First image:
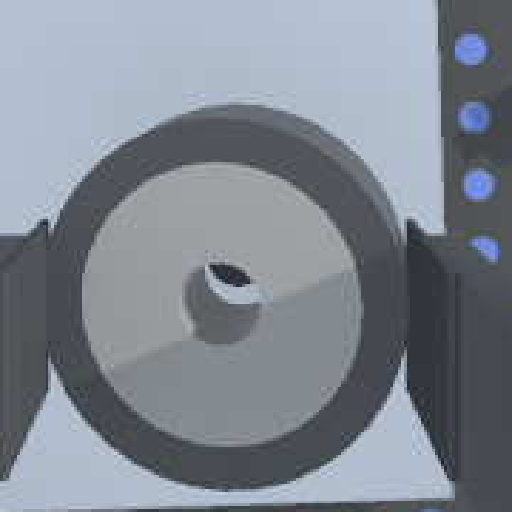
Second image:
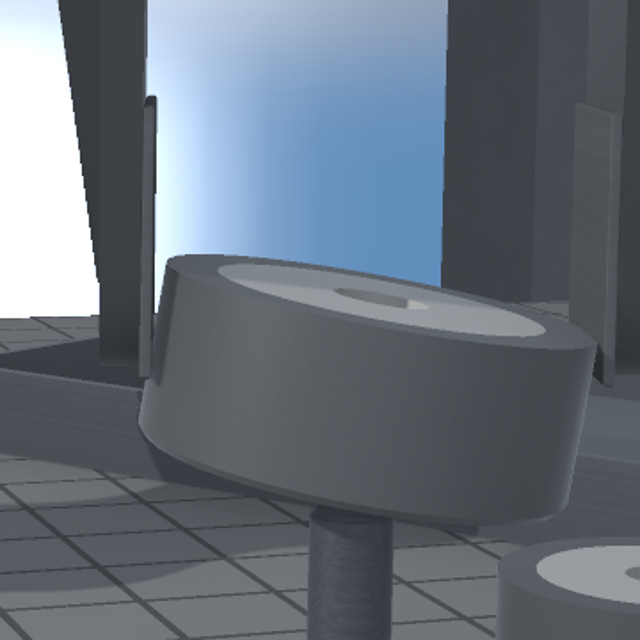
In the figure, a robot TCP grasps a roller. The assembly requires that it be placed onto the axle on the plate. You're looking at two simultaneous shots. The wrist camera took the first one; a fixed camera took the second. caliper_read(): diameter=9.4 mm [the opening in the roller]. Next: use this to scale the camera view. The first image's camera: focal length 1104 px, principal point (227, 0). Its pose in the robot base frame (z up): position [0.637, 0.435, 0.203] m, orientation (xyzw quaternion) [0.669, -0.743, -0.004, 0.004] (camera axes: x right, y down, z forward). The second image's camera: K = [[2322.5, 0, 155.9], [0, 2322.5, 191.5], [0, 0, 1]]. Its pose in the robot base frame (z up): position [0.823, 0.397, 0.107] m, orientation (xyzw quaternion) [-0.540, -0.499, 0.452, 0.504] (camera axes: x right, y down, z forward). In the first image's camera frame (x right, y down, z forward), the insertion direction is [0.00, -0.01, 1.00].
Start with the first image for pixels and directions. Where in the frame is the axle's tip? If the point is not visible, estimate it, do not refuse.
(238, 256)
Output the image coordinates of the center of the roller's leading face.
(240, 268)
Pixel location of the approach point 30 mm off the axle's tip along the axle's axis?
(241, 326)
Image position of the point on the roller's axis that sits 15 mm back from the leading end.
(221, 300)
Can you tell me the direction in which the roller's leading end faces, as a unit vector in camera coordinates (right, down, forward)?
[0.16, 0.00, 0.99]
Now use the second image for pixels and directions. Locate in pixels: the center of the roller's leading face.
(350, 466)
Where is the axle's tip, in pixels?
(351, 509)
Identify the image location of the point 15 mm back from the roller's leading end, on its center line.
(377, 316)
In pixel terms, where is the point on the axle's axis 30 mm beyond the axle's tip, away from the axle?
(358, 203)
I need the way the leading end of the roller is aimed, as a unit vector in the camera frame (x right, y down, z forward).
[-0.17, 0.98, 0.09]
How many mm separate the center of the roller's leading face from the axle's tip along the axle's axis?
4.2 mm
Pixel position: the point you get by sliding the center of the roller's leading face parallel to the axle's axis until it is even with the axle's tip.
(349, 508)
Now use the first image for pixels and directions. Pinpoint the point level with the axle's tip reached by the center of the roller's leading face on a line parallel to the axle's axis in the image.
(240, 260)
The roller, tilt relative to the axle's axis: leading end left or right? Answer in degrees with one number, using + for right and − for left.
+9
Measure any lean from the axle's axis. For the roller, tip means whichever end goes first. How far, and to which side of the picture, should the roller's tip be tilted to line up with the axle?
9° to the left
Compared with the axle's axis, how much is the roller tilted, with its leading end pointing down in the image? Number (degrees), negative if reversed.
0
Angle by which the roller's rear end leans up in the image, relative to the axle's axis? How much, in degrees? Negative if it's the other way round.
0
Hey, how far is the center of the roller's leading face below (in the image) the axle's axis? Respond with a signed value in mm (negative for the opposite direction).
+0.5
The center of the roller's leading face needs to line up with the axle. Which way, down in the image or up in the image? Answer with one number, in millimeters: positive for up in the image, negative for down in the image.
+0.5
